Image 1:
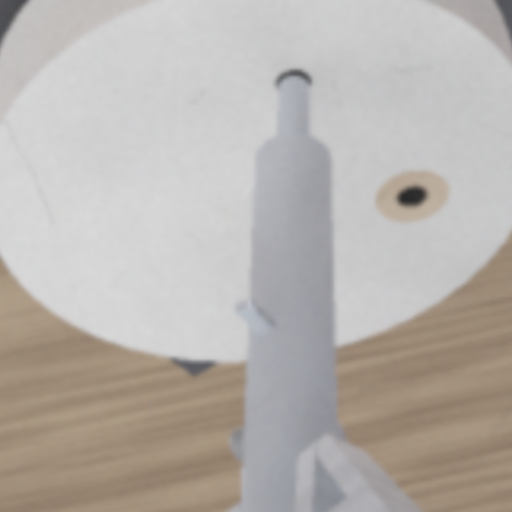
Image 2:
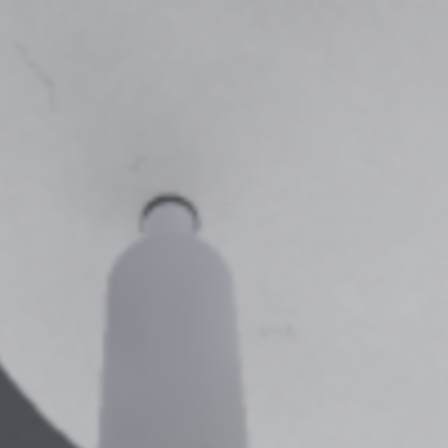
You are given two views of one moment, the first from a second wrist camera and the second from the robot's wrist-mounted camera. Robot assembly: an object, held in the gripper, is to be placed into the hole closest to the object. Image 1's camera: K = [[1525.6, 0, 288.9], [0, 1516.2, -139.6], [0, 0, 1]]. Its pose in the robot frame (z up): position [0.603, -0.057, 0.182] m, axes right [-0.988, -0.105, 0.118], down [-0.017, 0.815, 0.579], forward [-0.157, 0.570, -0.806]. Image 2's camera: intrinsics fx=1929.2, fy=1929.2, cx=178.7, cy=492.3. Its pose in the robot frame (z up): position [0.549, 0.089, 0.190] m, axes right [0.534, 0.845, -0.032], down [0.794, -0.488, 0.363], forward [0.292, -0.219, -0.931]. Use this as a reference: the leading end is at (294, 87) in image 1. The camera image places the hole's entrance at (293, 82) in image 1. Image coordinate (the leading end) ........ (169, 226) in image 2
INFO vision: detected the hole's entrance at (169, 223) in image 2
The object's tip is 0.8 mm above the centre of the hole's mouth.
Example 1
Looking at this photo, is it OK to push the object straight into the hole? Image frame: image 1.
Not yet. Swing the object's tail end 6.9 degrees to the right and 3.6 degrees further from the camera, pivoting on its leading end. Then push it straight in.
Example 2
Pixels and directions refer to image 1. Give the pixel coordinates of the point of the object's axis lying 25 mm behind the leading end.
(292, 247)
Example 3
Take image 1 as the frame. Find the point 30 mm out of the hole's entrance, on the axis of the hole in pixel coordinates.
(328, 286)
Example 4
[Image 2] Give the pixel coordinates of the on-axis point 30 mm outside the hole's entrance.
(151, 343)
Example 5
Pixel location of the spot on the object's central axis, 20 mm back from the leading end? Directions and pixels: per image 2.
(171, 339)
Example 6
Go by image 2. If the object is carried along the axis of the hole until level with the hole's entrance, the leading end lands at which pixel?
(169, 223)
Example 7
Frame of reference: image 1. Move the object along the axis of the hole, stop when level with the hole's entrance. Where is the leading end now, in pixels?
(293, 82)
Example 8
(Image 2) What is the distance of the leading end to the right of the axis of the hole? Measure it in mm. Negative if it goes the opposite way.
0.0
